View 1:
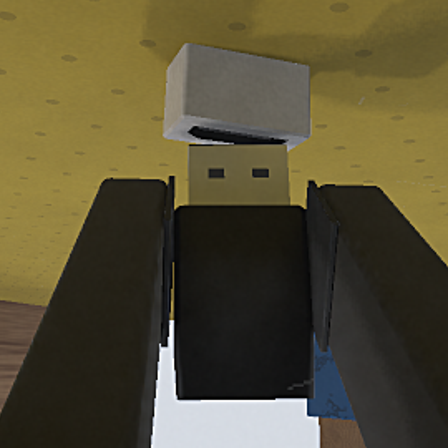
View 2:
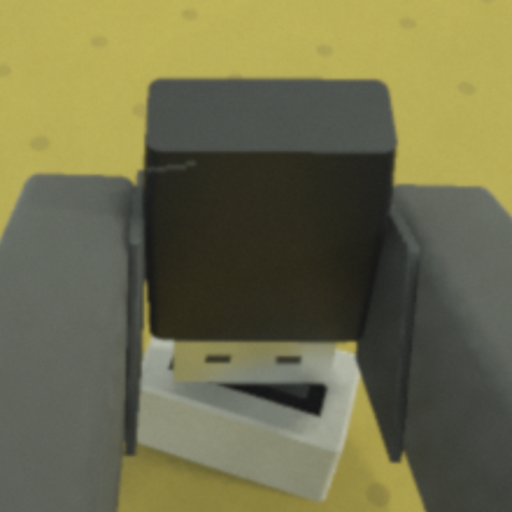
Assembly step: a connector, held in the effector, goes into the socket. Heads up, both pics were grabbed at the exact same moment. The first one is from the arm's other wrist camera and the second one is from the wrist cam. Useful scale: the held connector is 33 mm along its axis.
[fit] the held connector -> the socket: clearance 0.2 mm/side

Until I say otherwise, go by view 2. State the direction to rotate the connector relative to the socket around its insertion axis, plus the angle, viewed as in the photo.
clockwise, 17°
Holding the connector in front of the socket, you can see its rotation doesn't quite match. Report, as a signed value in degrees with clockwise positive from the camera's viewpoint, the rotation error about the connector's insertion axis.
-17 degrees
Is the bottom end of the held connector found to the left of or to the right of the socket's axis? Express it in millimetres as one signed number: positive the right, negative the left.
0
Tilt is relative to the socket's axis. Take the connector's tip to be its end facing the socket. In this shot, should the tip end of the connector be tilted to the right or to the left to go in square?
It should be tilted to the left.
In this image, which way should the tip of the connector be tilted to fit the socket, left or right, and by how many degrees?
Left, 3 degrees
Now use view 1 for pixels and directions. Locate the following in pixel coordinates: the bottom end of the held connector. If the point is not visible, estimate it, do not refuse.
(236, 148)
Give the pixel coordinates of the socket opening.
(235, 138)
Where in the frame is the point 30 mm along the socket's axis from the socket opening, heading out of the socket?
(230, 357)
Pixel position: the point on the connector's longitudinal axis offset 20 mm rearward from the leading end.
(240, 290)
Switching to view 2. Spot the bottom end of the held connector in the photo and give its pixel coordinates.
(250, 361)
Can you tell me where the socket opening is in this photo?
(250, 369)
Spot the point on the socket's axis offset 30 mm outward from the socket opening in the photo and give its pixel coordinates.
(289, 163)
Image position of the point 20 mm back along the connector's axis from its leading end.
(260, 229)
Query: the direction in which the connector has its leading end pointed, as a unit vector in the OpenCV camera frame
[0.01, 0.70, 0.71]
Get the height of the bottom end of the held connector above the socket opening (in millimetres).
2
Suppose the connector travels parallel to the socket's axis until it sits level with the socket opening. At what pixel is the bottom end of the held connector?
(249, 370)
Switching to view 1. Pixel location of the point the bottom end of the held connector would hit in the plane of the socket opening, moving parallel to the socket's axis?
(236, 138)
